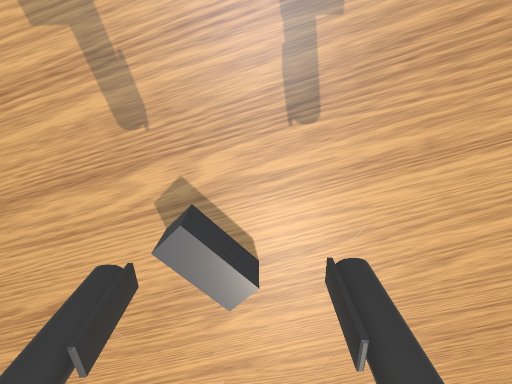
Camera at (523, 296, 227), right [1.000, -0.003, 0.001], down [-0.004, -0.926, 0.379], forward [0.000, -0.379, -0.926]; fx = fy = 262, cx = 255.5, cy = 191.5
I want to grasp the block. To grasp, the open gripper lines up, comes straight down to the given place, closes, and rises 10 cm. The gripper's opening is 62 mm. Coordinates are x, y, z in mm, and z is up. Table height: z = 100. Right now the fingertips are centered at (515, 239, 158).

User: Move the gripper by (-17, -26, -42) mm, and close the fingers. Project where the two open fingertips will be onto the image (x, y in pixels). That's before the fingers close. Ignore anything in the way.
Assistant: (147, 259) and (267, 256)

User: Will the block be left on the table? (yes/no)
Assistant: no

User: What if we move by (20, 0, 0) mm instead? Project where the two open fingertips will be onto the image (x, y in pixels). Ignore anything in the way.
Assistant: (196, 274) and (385, 269)
